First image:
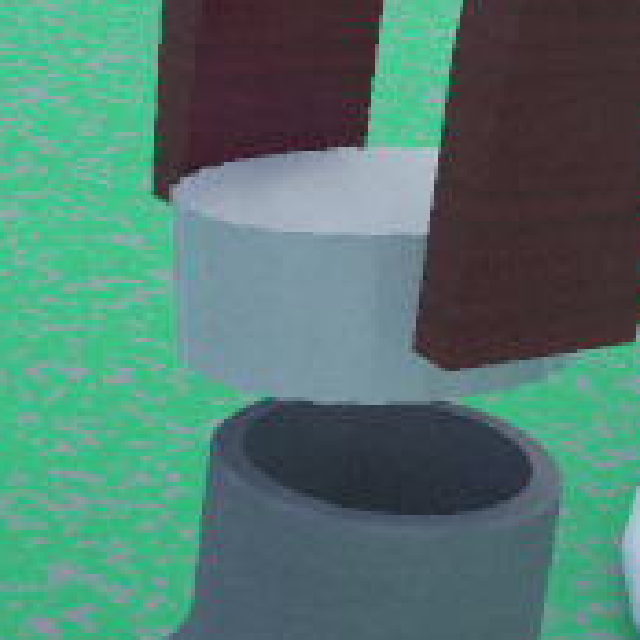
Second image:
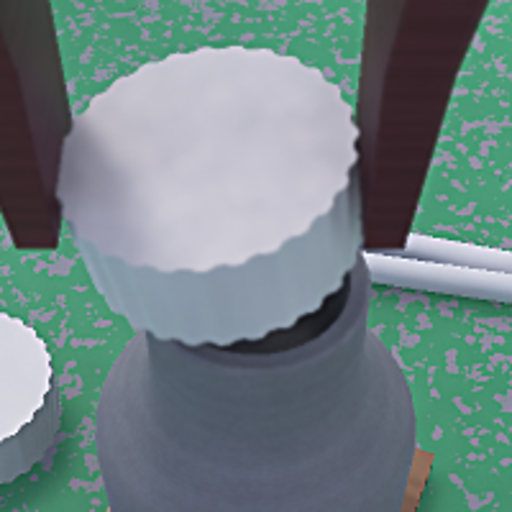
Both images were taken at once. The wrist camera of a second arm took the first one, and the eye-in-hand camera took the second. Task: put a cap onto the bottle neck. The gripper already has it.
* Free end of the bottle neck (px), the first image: (388, 453)
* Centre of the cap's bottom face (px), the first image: (381, 344)
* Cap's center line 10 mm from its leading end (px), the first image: (380, 224)
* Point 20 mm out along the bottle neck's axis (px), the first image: (419, 219)
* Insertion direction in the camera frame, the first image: [-0.16, 0.94, 0.29]
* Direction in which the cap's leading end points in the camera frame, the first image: [-0.02, 0.97, 0.23]
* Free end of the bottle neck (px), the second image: (255, 278)
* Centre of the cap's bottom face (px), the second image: (224, 229)
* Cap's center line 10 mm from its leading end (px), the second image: (208, 169)
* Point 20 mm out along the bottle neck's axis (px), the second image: (255, 156)
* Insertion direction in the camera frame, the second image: [0.00, 0.60, 0.80]
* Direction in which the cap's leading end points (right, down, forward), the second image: [0.14, 0.54, 0.83]
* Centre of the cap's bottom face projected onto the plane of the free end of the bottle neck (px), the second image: (225, 274)
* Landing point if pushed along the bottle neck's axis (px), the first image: (370, 435)
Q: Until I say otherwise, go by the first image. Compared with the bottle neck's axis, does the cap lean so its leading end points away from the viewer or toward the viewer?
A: Toward
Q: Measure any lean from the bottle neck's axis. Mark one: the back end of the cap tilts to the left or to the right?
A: left
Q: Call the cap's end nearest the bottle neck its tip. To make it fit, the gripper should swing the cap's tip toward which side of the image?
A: Left
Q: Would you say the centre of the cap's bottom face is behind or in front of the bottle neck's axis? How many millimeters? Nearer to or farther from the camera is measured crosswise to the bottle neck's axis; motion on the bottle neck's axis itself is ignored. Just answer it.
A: 3 mm behind
